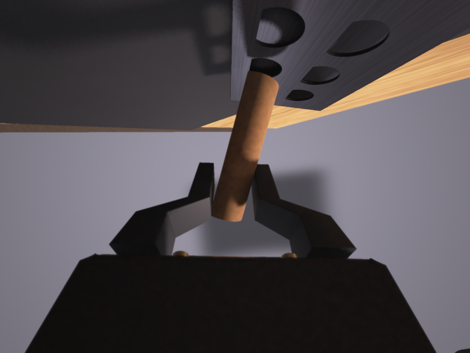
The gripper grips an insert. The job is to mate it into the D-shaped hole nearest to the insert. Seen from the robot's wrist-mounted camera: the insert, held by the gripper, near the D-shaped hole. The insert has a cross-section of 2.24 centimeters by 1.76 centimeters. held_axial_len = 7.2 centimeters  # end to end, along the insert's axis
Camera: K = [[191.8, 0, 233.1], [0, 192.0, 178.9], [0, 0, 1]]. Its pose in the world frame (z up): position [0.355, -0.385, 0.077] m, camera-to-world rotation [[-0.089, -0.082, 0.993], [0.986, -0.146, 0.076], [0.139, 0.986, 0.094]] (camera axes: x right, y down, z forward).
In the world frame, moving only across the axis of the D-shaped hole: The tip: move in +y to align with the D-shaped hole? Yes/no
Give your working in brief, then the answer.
Move right ≈ 1.0 mm, along [-0.17, 0.95, 0.25]
Move away from the camera ≈ 8.5 mm, along [0.99, 0.17, 0.03]
y: 1.0 × 0.95 + 8.5 × 0.17 = 2.4 mm
So: Yes

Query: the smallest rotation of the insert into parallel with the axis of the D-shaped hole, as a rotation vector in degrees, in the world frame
[-9, 0, 0]

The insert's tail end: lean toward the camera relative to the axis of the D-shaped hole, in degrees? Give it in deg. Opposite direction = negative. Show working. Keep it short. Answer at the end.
If it were straight, the insert would be seen about 68° from end-on
It's seen about 67° from end-on
Its tail end leans 68 - 67 = 1° toward the camera, so its tip points away from the camera
So: 1

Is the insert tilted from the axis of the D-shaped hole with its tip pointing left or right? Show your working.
Tip at (257, 82)
50 mm back along its center line: (232, 174)
If it were straight, that would be at (246, 177)
The difference has a component of 13.9 px left
At about 1.83 px/mm, that's 13.9 / 1.83 = 7.6 mm
Its tail end leans asin(7.6 / 50) = 9° that way, so its tip points right
So: Right

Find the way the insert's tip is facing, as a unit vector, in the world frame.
[-0.02, 0.39, -0.92]

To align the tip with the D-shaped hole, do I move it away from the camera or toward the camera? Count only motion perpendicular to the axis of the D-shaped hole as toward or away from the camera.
Away
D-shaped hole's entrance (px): (261, 69)
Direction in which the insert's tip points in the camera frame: [0.26, -0.96, -0.08]
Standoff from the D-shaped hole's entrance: 10.9 mm
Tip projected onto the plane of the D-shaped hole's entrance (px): (260, 61)
